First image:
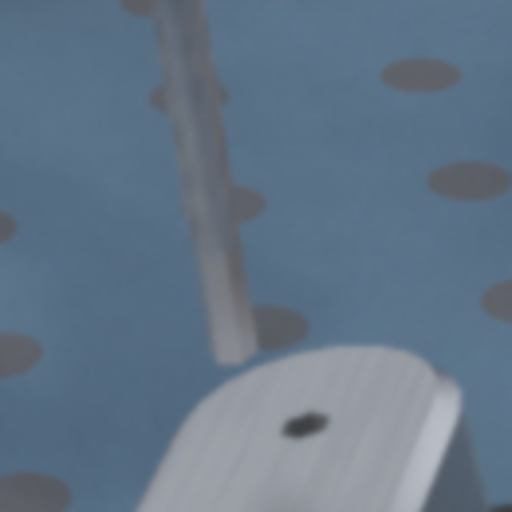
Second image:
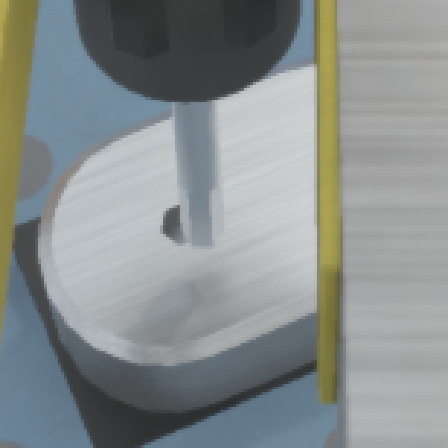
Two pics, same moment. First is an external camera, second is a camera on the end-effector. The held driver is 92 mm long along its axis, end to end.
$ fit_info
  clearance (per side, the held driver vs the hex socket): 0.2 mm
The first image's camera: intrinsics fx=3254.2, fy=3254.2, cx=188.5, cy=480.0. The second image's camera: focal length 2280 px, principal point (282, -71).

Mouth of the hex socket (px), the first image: (305, 425)
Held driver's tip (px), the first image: (233, 353)
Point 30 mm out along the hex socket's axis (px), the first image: (205, 67)
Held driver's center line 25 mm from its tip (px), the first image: (186, 57)
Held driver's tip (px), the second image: (203, 231)
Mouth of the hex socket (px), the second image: (182, 223)
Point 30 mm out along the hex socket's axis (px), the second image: (168, 95)
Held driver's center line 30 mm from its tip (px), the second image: (191, 46)
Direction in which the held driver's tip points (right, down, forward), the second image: [0.00, 0.58, 0.82]
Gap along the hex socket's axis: 7 mm
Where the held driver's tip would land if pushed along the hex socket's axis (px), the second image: (205, 257)
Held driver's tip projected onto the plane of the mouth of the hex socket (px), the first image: (256, 434)
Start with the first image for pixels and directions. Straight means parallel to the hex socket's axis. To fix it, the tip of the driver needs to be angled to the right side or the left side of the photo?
It needs to be angled to the right side.
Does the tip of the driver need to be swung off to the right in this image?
Yes.
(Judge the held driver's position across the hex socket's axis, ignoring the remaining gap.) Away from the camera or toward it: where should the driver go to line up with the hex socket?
Toward it
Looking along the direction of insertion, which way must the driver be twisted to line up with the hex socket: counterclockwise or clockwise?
counterclockwise
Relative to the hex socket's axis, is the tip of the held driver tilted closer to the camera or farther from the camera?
Farther
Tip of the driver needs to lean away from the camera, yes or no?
No
